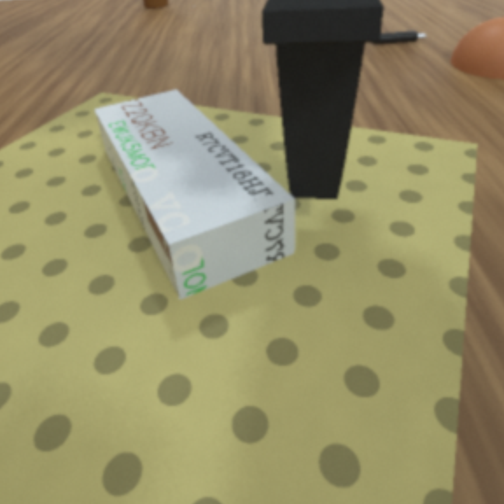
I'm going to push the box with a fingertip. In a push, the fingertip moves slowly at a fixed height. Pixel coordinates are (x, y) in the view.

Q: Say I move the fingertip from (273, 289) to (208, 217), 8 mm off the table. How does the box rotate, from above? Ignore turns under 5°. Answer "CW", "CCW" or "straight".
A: straight
